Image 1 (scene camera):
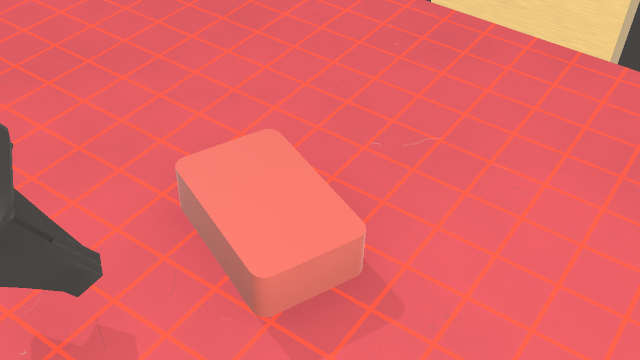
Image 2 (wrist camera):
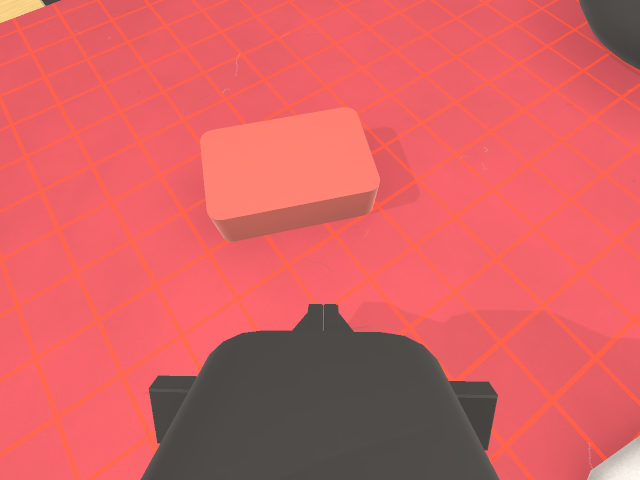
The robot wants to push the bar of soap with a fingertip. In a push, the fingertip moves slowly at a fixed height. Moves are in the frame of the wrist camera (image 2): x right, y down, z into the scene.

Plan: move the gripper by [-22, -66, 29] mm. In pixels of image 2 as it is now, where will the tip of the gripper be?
[277, 171]

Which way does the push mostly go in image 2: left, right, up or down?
up

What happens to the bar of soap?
It slides, and turns clockwise by about 15° (seen from above).
